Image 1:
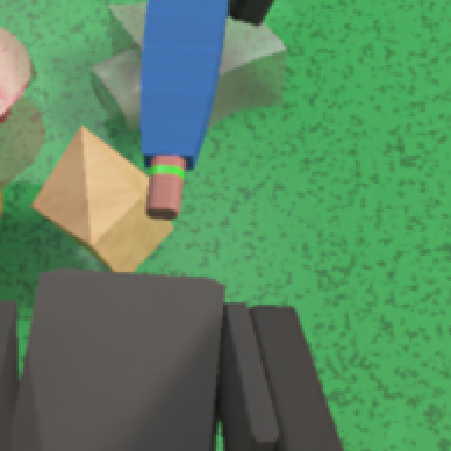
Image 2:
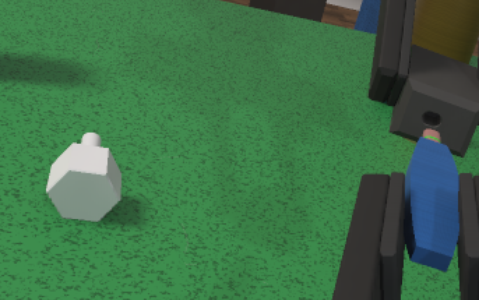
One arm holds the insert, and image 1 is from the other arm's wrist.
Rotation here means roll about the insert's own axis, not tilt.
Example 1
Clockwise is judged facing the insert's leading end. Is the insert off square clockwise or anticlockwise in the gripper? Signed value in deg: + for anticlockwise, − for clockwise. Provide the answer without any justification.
20
